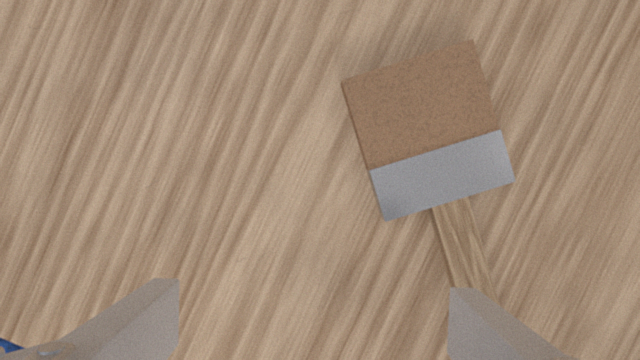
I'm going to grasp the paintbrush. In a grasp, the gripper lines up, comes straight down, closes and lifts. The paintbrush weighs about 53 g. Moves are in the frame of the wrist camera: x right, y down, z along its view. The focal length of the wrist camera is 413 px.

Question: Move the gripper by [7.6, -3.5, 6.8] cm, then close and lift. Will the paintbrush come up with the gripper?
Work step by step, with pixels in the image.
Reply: Open fingertips: [379, 197] and [559, 202]
Their height above the table: 0.8 cm
Way in: a finger hits the paintbrush at [380, 207].
Answer: No.

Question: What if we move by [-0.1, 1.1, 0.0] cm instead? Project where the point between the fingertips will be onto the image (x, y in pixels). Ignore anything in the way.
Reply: [310, 349]

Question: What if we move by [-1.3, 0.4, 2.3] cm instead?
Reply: [281, 306]
